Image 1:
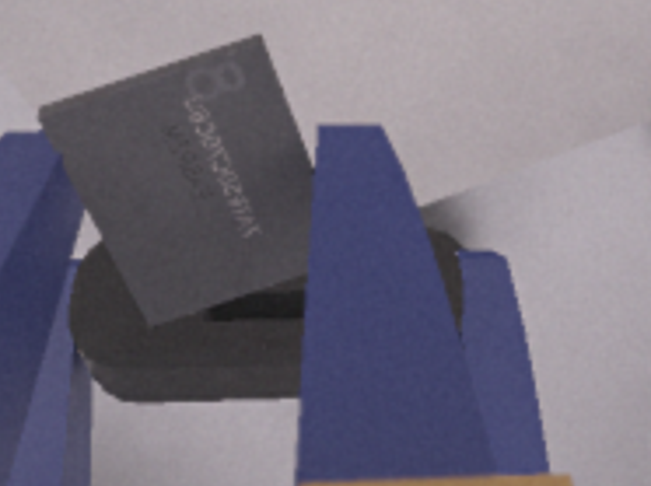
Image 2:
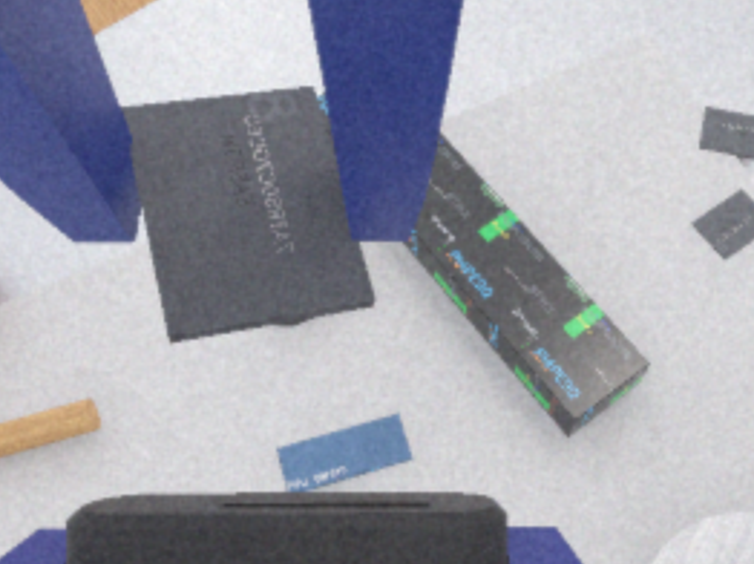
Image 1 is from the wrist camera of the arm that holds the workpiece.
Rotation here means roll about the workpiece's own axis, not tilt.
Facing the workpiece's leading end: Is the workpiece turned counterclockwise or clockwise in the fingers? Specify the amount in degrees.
clockwise, 9 degrees

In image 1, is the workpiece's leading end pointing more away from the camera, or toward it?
away

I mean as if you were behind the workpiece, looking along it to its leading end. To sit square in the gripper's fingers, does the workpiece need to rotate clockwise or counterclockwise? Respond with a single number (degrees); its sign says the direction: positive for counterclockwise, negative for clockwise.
-9
